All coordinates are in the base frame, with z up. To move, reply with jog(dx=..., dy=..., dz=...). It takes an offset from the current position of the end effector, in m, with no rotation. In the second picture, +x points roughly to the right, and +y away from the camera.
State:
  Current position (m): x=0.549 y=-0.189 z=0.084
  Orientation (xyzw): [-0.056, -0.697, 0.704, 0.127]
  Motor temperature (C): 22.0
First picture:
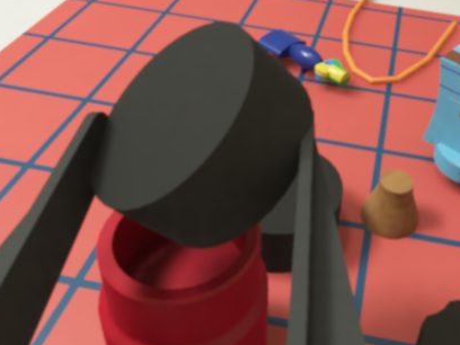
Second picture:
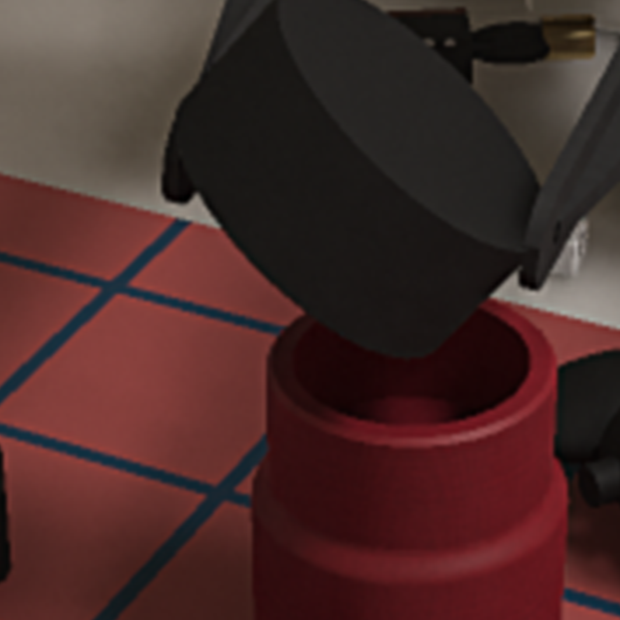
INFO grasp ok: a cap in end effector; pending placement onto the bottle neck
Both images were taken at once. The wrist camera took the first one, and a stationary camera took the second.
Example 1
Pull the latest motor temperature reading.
22.0 C
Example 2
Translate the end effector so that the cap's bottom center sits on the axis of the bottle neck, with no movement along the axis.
jog(dx=0.013, dy=0.002, dz=0.000)
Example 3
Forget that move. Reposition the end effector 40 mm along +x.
jog(dx=0.040, dy=0.000, dz=0.000)
